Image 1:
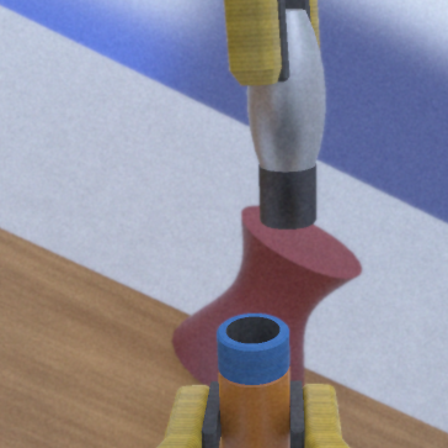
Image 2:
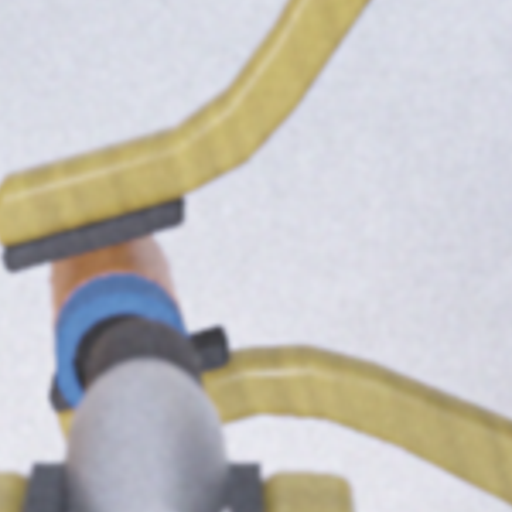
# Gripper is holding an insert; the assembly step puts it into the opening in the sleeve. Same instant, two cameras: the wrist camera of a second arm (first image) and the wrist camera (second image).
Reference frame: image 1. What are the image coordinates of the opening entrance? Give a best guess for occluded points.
(253, 329)
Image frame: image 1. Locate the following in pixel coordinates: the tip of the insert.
(288, 220)
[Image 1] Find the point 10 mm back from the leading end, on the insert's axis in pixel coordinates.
(287, 154)
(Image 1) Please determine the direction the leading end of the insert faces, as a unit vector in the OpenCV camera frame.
[0.01, 0.95, 0.32]
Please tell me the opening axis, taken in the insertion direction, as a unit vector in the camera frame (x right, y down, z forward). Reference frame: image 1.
[0.00, 0.93, 0.38]
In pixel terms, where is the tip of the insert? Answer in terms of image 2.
(143, 369)
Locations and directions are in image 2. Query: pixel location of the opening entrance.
(124, 361)
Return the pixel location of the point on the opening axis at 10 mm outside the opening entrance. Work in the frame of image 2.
(131, 403)
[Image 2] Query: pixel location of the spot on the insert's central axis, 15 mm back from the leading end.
(145, 450)
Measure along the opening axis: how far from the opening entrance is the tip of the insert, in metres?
0.019 m
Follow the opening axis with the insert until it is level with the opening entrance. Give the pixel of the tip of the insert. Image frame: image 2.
(128, 291)
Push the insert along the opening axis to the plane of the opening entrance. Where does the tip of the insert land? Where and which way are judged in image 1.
(288, 336)
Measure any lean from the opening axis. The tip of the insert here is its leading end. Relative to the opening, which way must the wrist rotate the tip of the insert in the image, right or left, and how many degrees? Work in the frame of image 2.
Left, 3 degrees
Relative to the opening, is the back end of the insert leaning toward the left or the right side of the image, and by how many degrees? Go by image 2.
Toward the left side, 3 degrees
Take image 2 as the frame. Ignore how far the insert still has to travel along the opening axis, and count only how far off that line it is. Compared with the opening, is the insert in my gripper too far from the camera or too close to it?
It's too close to the camera.
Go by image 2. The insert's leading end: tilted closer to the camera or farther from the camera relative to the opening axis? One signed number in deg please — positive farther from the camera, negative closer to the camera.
-1
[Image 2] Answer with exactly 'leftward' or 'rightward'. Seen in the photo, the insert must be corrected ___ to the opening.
leftward
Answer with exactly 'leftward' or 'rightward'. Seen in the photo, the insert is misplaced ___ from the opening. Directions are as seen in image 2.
rightward
